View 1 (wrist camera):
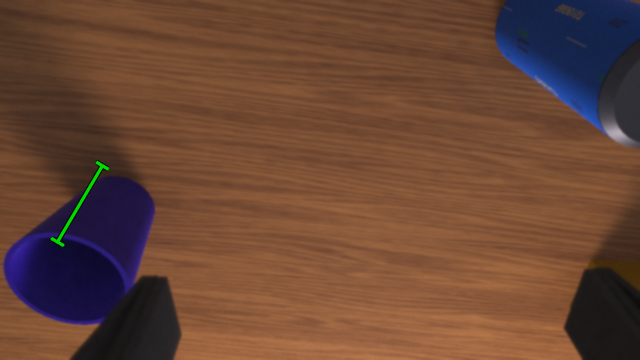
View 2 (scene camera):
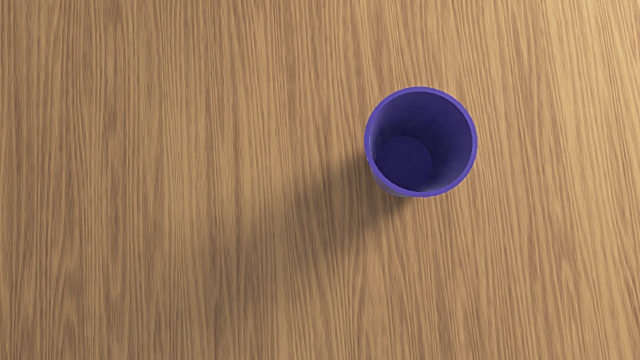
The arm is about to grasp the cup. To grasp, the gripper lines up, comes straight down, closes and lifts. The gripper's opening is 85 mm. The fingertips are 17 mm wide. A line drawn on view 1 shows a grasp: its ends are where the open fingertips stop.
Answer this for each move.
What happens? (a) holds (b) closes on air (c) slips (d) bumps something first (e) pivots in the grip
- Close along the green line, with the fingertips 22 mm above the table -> a
